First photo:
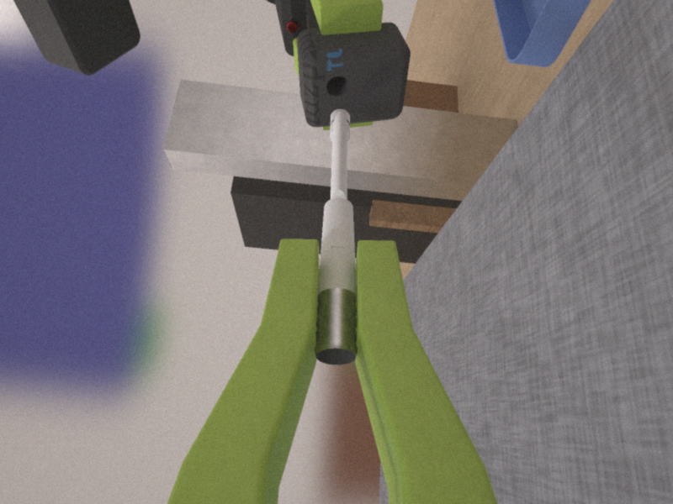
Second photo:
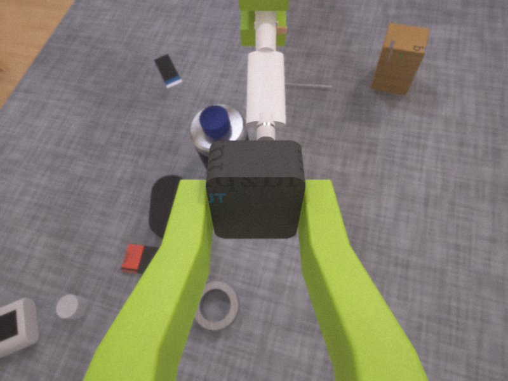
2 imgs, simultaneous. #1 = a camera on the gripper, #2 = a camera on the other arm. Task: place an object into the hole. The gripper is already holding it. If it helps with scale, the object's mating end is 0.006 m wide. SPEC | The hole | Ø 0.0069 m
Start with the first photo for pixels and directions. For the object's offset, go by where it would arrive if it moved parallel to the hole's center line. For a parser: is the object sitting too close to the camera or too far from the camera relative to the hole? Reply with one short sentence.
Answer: It is too far from the camera.
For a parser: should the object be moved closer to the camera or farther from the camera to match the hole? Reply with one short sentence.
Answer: It should be moved closer to the camera.
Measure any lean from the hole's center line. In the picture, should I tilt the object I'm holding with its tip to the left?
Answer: Yes
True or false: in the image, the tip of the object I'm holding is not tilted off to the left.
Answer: True
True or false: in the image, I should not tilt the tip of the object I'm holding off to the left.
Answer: False
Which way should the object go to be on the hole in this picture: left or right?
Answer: right
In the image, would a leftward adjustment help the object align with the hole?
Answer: No
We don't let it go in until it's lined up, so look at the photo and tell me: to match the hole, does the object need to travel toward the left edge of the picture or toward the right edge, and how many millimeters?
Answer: Toward the right edge, 2.0 mm
